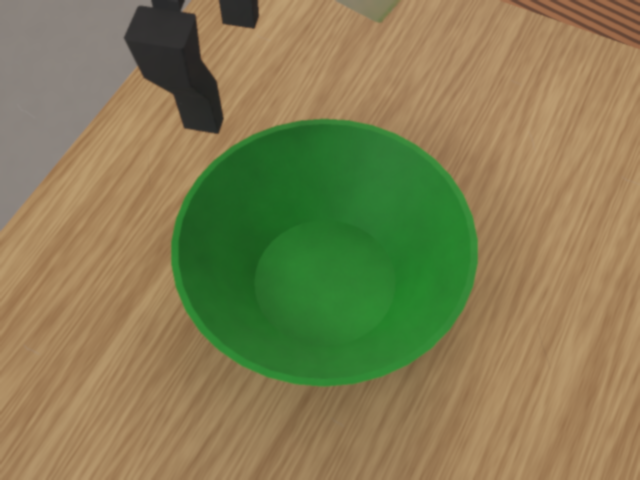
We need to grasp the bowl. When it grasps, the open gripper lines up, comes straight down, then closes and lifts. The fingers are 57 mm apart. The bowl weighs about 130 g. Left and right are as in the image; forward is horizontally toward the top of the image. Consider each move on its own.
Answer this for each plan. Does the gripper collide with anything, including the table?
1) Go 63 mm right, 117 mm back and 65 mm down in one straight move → Yes
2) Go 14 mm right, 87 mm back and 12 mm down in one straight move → No
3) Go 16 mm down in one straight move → No
